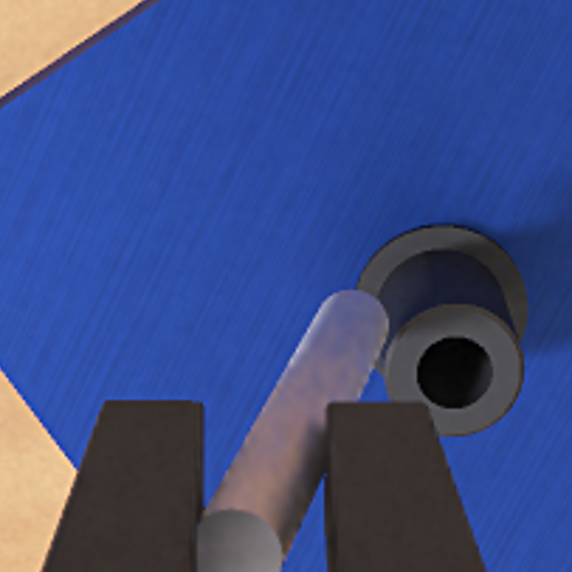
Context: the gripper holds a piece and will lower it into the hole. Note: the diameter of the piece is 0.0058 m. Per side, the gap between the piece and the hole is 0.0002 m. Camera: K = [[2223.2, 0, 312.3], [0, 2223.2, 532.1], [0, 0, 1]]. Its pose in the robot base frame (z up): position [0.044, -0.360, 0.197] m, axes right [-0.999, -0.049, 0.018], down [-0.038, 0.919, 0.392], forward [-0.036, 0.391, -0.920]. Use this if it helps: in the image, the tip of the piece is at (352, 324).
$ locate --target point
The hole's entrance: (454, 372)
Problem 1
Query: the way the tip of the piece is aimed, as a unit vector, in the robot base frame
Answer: [-0.18, 0.00, -0.98]

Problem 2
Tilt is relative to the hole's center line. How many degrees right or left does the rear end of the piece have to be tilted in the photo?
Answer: 10.3° right.

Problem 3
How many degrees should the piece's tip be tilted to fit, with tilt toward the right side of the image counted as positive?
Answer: -10.3°

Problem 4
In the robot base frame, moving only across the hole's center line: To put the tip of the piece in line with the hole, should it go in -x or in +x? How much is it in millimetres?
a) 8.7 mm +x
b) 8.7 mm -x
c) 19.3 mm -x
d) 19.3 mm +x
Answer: b

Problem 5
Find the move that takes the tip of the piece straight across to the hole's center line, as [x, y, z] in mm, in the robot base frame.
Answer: [-8.7, 4.8, 0.0]

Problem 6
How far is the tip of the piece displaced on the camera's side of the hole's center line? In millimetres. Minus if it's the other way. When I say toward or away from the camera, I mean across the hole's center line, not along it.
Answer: 6.6

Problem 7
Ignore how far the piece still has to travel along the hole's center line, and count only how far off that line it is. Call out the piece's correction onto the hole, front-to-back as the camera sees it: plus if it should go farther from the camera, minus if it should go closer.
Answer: +6.6 mm

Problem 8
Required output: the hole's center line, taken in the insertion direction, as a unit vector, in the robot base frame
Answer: [0.00, 0.00, -1.00]

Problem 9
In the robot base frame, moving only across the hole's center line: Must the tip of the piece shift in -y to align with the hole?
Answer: no

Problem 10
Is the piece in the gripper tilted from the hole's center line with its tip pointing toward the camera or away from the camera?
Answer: away

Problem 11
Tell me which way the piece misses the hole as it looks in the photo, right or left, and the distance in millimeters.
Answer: Left, 7.4 millimeters

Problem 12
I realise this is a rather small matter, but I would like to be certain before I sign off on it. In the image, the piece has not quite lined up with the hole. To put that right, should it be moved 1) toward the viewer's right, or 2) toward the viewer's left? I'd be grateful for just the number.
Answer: 1
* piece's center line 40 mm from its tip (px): (258, 508)
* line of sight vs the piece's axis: 18.9°
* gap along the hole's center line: 3.2 mm
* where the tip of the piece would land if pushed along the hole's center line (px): (351, 312)
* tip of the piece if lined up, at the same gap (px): (457, 385)
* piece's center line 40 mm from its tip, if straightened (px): (375, 519)
